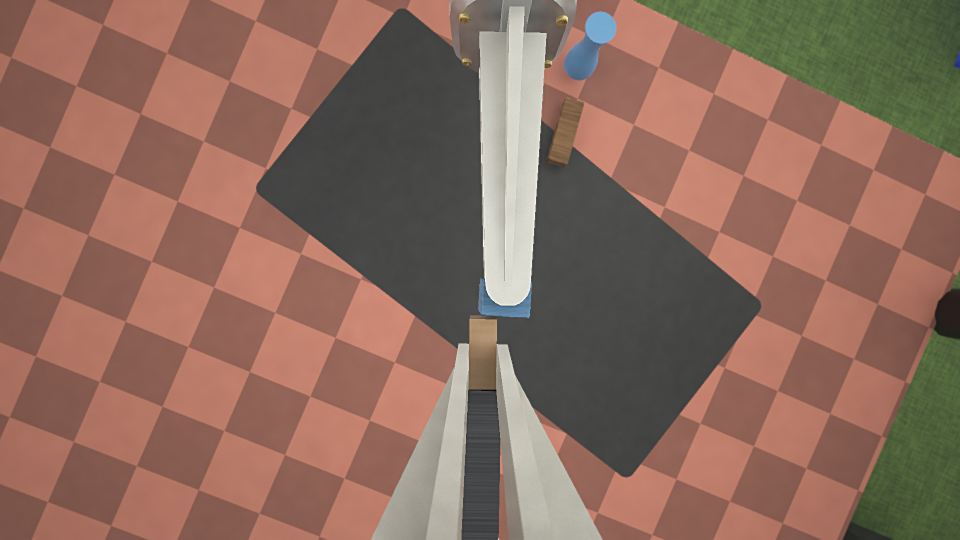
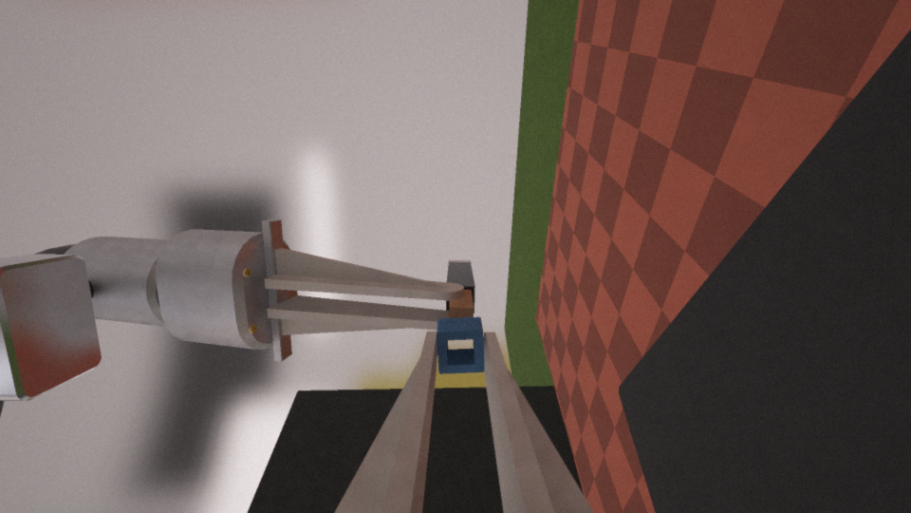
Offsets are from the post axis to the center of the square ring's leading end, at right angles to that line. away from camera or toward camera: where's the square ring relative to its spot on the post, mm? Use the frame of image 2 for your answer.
away from camera, 9 mm
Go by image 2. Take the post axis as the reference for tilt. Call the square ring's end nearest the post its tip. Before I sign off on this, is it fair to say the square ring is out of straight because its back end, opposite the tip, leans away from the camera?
Yes
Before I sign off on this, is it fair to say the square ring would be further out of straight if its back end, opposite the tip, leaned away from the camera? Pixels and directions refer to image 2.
Yes
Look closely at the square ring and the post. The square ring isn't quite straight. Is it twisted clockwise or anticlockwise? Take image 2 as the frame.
anticlockwise
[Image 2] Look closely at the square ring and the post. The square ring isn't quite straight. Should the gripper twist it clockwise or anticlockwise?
clockwise
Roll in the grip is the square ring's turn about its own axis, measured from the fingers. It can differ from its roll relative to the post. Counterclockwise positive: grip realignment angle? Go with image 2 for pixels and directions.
-3.5°
